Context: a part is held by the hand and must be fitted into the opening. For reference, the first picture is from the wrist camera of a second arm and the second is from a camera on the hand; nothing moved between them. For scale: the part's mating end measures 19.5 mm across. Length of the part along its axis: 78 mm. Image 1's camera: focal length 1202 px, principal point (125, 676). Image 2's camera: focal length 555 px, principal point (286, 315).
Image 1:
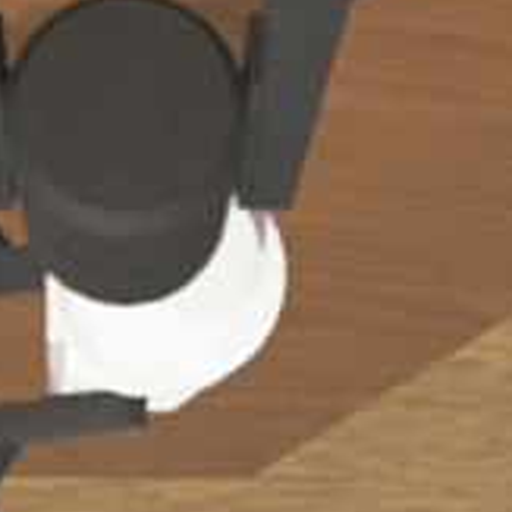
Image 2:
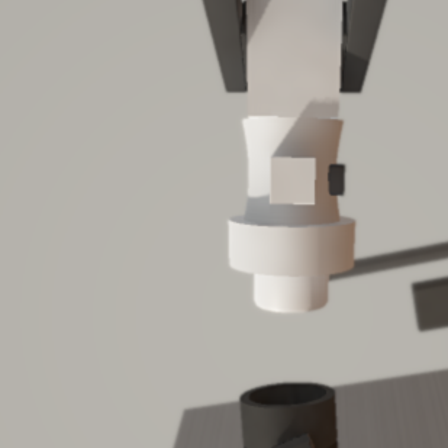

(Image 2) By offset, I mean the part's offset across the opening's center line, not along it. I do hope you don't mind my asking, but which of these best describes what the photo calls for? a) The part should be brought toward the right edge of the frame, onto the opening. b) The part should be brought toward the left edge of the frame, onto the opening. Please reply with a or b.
b
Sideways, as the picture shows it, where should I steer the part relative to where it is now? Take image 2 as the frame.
Further left
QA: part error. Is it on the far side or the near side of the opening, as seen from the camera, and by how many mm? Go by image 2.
Far side, 9 mm
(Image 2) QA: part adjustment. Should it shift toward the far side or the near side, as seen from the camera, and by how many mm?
Near side, 9 mm
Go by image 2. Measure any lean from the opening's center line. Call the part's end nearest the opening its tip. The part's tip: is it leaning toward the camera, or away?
away
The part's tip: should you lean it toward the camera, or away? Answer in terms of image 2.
toward
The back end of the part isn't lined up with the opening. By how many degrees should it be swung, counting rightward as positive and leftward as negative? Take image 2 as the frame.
-4°
